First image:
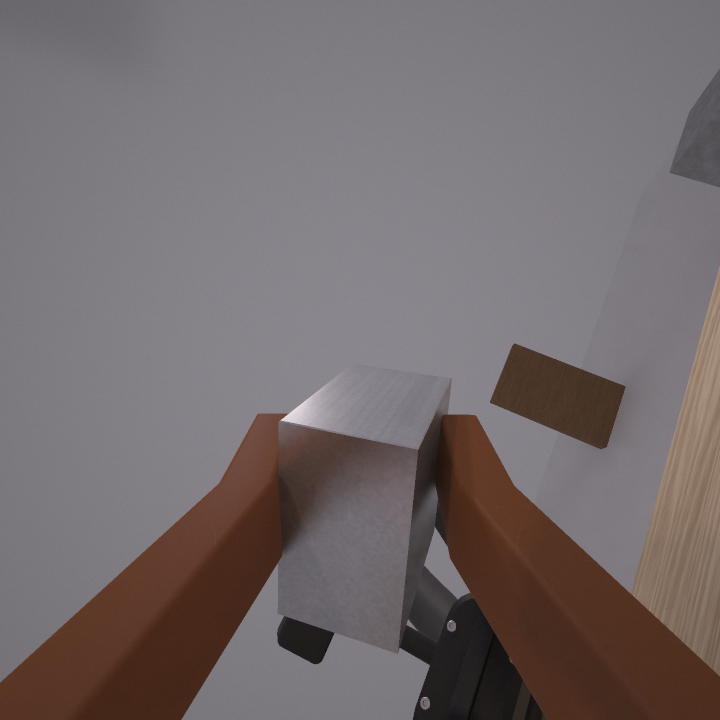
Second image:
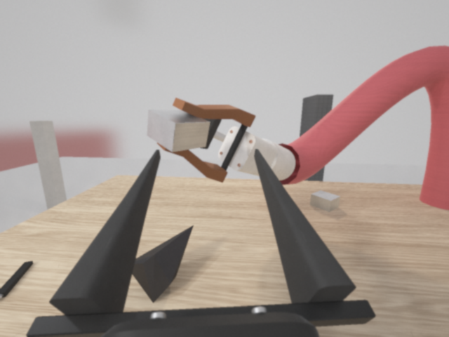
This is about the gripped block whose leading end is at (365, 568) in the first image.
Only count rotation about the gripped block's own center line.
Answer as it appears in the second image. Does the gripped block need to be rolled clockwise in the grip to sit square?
Yes
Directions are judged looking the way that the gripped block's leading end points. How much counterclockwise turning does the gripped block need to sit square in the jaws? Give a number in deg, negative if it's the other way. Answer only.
18
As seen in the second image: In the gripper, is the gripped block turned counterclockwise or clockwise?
Counterclockwise
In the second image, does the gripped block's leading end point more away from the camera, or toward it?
Toward
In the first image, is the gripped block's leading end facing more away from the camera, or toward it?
Away
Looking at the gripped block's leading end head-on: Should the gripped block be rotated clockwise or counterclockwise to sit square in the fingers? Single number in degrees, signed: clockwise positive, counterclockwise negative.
18
